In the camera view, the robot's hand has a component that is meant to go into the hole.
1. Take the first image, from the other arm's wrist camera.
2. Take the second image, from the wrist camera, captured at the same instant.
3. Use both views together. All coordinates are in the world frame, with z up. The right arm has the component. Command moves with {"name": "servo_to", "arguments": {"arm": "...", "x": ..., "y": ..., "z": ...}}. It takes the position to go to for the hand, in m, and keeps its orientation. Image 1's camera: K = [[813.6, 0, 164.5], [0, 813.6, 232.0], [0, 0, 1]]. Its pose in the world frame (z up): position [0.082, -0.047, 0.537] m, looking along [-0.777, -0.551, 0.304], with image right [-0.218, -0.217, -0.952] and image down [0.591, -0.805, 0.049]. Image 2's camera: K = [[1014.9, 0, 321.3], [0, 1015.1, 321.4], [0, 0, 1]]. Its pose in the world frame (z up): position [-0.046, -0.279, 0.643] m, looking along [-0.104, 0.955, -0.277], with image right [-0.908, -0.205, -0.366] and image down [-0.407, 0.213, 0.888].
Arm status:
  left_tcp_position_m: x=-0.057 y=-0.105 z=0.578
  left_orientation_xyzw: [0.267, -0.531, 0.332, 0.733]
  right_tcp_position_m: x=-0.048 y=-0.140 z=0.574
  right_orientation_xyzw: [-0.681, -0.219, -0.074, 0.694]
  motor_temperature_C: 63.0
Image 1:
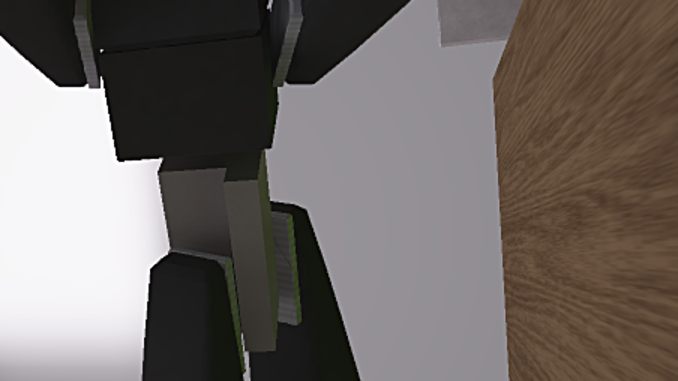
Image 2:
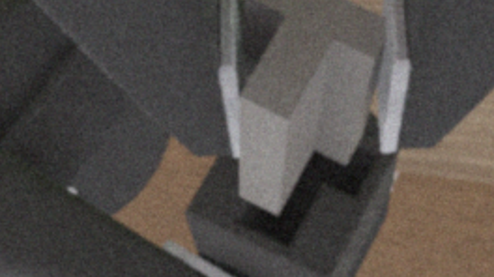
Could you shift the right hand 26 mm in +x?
{"name": "servo_to", "arguments": {"arm": "right", "x": -0.022, "y": -0.140, "z": 0.574}}
